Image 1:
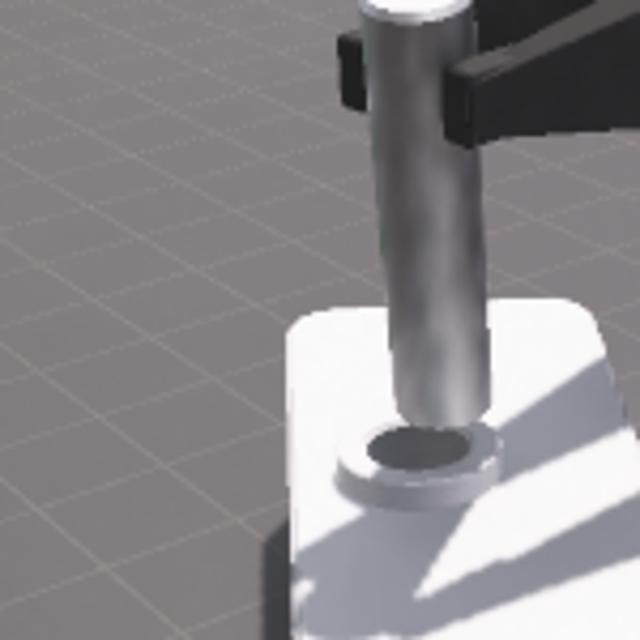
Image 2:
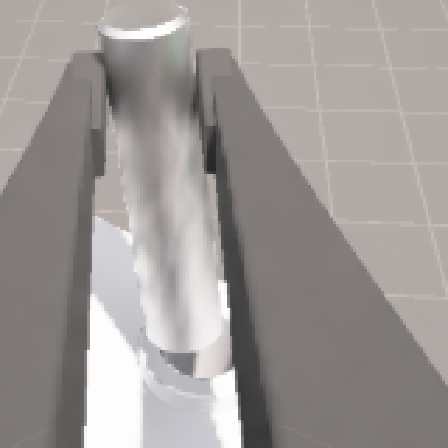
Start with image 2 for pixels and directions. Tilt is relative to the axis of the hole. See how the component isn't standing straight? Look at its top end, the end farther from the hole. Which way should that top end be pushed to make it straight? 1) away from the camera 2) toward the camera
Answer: 2
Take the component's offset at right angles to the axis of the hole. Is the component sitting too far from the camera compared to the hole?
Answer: No
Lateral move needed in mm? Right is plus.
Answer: 3 mm
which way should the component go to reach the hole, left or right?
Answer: right
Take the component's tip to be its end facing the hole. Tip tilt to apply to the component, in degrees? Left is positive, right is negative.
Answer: +6°
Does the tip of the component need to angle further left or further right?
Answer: Further left
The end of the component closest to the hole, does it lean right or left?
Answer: It leans right.
